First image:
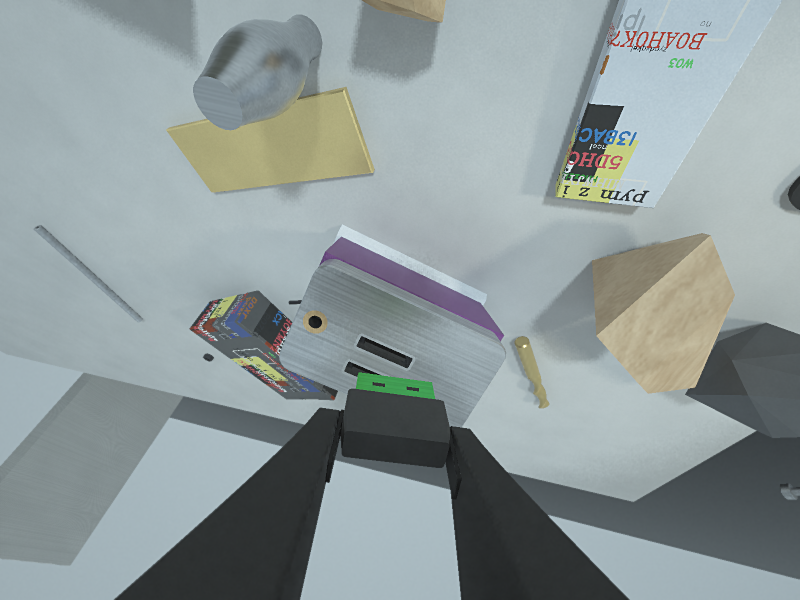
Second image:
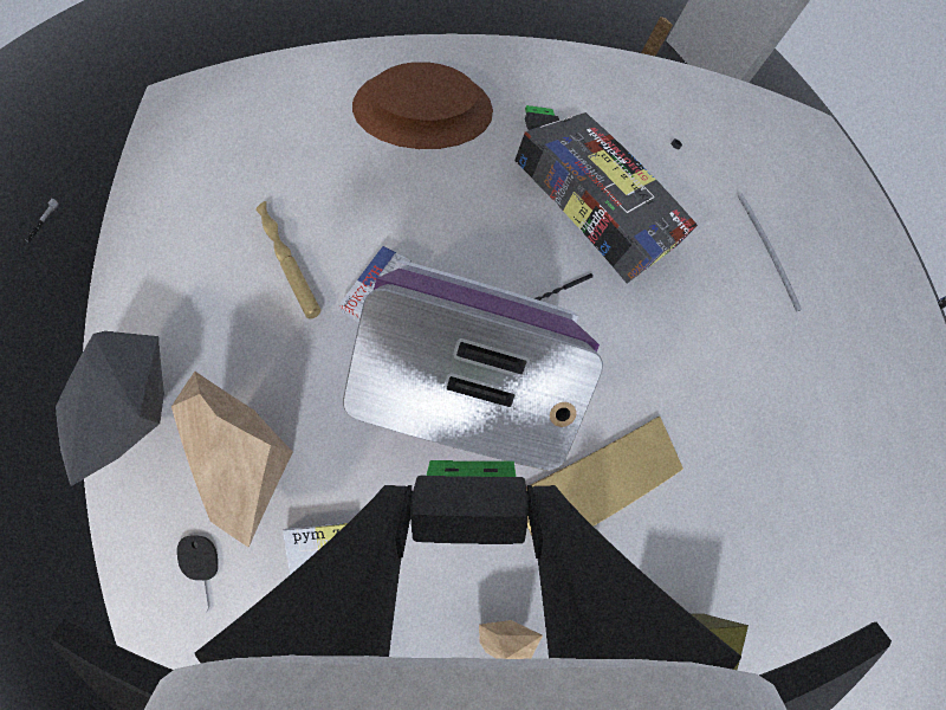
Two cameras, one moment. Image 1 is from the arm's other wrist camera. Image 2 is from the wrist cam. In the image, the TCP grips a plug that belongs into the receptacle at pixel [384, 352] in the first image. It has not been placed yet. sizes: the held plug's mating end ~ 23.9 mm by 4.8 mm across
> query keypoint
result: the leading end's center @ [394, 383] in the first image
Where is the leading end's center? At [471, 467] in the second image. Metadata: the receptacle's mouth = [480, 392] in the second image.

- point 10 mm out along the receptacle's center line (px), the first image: [384, 363]
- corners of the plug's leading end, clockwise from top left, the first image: [358, 371], [432, 381], [429, 394], [356, 384]
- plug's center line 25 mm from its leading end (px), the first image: [395, 437]
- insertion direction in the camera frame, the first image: [0.00, -0.31, 0.95]
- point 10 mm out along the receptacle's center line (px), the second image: [481, 402]
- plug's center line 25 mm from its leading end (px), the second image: [469, 519]
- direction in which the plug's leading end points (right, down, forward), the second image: [0.02, -0.24, 0.97]
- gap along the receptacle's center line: 3.8 cm
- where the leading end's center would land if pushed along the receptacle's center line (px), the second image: [472, 413]
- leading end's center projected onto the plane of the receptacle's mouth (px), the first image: [394, 335]
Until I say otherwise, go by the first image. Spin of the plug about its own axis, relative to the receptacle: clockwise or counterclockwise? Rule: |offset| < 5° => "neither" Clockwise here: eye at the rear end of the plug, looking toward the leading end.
counterclockwise
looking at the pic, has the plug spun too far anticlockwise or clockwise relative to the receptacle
anticlockwise
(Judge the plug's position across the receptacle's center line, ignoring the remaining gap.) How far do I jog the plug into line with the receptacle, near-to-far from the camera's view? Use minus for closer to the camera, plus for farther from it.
+8 mm
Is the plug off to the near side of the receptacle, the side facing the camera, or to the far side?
near
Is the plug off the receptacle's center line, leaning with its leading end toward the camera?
yes
